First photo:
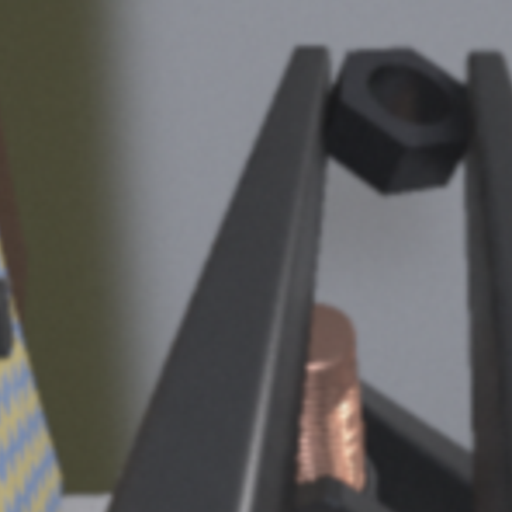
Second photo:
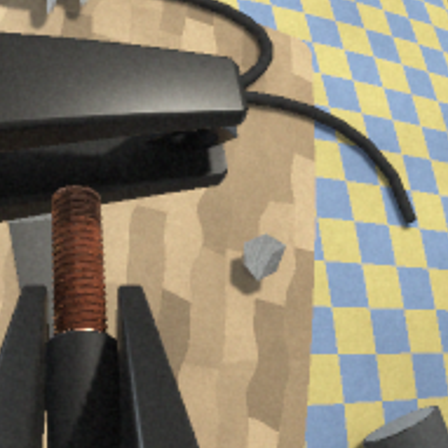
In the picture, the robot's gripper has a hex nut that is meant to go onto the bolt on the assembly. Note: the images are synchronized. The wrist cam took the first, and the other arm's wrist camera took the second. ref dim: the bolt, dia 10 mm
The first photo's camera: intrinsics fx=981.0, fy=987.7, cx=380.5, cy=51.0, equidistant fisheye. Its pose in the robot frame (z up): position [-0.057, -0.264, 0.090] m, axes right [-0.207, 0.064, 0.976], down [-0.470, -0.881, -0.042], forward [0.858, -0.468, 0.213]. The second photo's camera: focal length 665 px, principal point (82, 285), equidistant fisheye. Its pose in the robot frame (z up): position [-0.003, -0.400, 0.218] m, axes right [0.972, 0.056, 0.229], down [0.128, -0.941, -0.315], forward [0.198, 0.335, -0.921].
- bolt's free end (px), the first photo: (311, 333)
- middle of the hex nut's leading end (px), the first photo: (385, 144)
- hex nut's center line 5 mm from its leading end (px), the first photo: (399, 115)
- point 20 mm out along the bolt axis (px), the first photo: (298, 196)
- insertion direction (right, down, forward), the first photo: [0.02, 0.84, 0.55]
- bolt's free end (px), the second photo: (75, 197)
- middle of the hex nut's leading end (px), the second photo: (192, 140)
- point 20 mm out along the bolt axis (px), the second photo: (73, 118)
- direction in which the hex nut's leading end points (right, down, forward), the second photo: [0.09, 0.99, -0.06]
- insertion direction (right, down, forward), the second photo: [0.04, 0.91, -0.41]
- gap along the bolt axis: 8 mm
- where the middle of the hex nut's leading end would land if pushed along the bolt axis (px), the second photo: (197, 174)
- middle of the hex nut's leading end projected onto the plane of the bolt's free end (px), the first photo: (385, 194)
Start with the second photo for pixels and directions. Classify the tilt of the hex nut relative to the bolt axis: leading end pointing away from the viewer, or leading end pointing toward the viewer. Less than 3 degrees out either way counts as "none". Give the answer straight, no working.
away
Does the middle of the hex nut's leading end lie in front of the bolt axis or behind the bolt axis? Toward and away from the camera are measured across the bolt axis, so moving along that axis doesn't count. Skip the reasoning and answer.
in front
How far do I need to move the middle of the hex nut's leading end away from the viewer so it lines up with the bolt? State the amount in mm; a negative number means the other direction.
5
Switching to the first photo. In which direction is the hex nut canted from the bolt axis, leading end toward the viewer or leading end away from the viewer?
away
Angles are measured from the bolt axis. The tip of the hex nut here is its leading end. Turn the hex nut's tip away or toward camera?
toward
